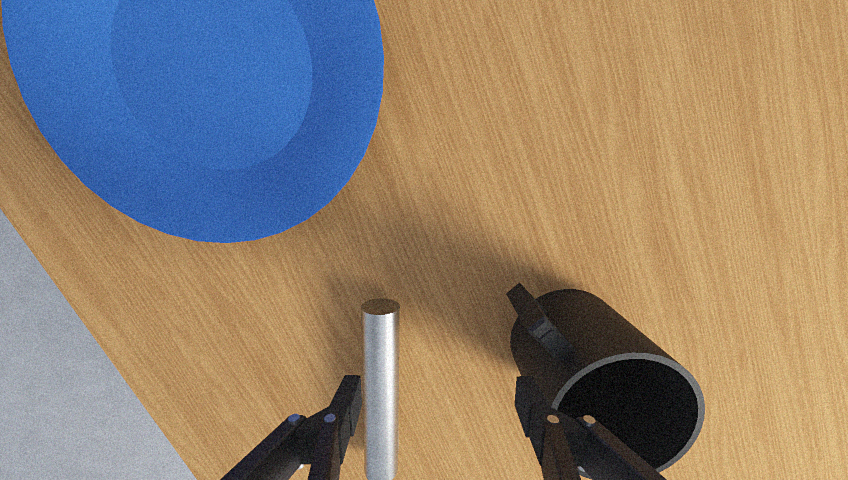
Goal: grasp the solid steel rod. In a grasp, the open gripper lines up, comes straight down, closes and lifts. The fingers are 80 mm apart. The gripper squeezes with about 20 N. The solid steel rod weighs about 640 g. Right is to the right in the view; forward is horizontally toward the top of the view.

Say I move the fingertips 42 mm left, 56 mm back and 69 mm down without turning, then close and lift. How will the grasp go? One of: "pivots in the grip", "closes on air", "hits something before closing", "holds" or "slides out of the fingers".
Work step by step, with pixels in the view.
Open fingertips: (326, 391) and (431, 392)
Their height above the table: 12 mm
Way in: clear.
The fingers overlap it by 15 mm from their tips.
Width at the pads: 26 mm
Once gripped, the pads press on it head-on.
Weight: about 640 g
Center of mass: (380, 392), 0 mm horizontally from the middle of where it's gripped
The pads can hold that.
Answer: holds

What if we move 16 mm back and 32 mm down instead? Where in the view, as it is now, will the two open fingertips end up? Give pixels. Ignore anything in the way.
(372, 377) and (500, 377)

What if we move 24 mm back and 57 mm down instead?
(378, 364) and (492, 364)
